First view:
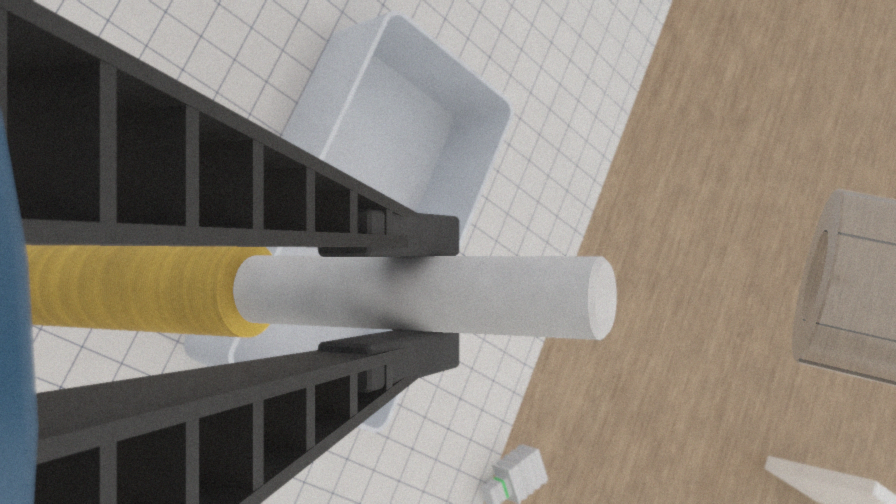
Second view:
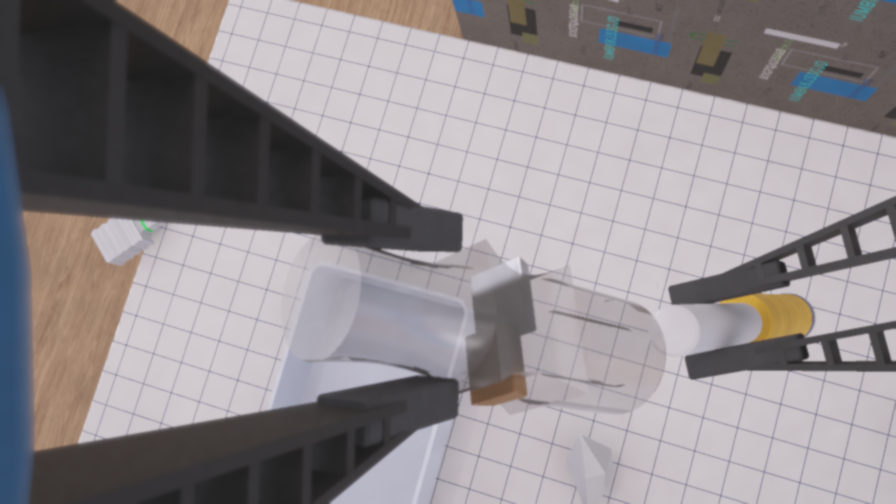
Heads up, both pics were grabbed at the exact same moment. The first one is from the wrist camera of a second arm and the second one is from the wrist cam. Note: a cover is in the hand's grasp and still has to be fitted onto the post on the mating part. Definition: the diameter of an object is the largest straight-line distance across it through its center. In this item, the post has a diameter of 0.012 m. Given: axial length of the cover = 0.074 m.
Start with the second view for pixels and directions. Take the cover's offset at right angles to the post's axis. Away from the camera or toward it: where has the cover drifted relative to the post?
Away from it
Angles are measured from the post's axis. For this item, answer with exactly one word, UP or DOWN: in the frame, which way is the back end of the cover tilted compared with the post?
UP
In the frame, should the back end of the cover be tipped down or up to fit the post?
down
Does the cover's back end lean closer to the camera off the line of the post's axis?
No
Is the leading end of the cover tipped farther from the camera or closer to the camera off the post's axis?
Closer
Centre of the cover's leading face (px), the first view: (814, 275)
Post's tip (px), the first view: (606, 298)
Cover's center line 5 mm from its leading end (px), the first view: (854, 284)
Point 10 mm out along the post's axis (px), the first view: (677, 300)
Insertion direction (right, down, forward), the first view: [-0.89, 0.00, 0.46]
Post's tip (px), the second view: (672, 331)
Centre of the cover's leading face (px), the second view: (616, 356)
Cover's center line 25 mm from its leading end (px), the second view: (537, 340)
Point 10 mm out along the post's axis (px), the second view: (658, 332)
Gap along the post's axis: 27.1 mm
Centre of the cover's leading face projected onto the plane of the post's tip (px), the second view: (659, 349)
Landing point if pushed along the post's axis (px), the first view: (614, 273)
